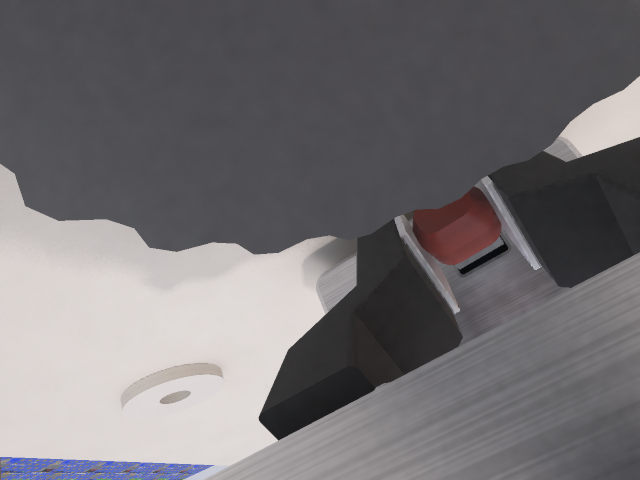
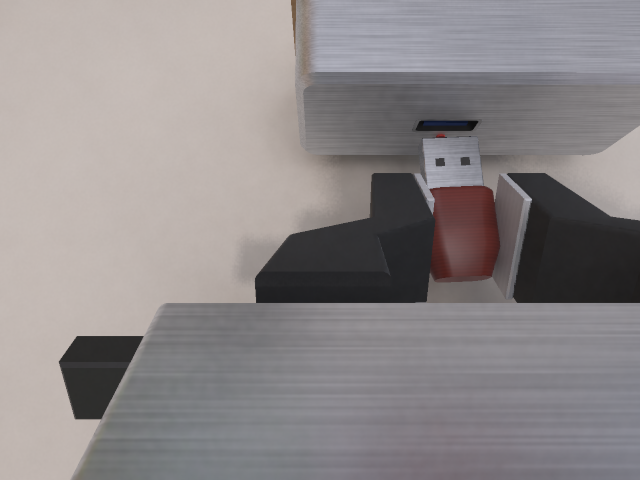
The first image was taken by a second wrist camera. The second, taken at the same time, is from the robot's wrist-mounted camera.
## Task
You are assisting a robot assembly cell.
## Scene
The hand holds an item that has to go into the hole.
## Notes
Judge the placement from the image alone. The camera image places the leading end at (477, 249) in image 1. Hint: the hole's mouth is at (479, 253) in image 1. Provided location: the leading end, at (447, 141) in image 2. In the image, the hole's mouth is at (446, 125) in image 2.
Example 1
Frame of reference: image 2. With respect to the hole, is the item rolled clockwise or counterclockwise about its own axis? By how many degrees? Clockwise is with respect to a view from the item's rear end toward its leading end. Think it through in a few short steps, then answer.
Across its leading end, its midline runs from (419, 142) to (474, 139)
Matched to the hole, that would run from (419, 142) to (474, 139)
So it's rolled about 0°
So: 0°

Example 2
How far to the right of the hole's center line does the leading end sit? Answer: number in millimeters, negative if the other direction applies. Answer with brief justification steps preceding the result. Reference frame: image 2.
Leading end at (447, 141), hole at (446, 125)
Gap along the axis ≈ 3.5 mm
Pushed straight in, it lands at (446, 125)
Its miss has a component of 0.0 px left
Scale that way ≈ 4.76 px/mm
Offset = 0.0 / 4.76 = 0.0 mm
So: 0.0

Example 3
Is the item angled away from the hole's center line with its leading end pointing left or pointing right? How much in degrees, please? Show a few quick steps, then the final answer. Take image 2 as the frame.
Leading end at (447, 141)
30 mm back along its center line: (462, 278)
If it were straight, that would be at (455, 279)
The difference has a component of 7.4 px right
At about 5.11 px/mm, that's 7.4 / 5.11 = 1.4 mm
Its rear end leans asin(1.4 / 30) = 3° that way, so its leading end points left
So: left, 3°
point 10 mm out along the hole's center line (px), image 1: (471, 241)
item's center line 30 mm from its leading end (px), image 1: (442, 208)
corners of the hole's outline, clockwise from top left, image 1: (451, 258), (498, 231), (509, 249), (461, 275)
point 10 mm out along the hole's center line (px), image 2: (448, 169)
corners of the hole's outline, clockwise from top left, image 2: (419, 120), (479, 120), (472, 130), (414, 130)
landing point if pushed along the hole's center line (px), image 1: (479, 253)

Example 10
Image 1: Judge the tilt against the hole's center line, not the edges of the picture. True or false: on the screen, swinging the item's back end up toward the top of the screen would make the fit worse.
False
